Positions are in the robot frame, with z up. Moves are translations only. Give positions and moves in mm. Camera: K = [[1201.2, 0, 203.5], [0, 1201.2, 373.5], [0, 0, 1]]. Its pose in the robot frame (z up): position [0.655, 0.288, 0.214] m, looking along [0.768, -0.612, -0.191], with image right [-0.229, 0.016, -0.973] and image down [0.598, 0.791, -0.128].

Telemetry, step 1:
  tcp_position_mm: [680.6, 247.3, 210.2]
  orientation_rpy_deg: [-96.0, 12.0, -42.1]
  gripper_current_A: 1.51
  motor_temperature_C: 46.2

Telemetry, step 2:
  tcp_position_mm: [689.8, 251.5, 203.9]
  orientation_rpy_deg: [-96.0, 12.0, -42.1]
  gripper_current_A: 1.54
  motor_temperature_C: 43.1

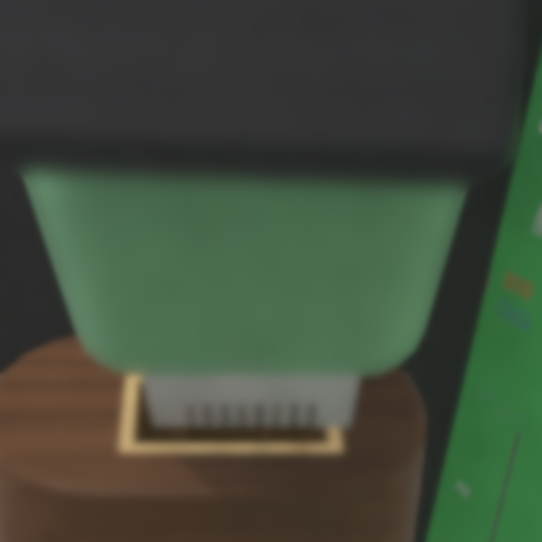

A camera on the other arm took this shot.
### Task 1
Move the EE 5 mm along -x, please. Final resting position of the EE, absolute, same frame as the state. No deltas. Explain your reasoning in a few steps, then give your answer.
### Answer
Now at [689.8, 251.5, 203.9]
Move by [-5.0, 0.0, 0.0]
x: 689.8 - 5.0 = 684.8
y: 251.5 + 0.0 = 251.5
z: 203.9 + 0.0 = 203.9
Answer: [684.8, 251.5, 203.9]
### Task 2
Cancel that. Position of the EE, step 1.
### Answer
[680.6, 247.3, 210.2]
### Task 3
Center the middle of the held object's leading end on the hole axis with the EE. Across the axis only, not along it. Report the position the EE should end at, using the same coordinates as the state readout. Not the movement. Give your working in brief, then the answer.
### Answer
Now at [689.8, 251.5, 203.9]
Move by [0.9, -1.7, 1.0]
x: 689.8 + 0.9 = 690.7
y: 251.5 - 1.7 = 249.8
z: 203.9 + 1.0 = 204.9
Answer: [690.7, 249.8, 204.9]
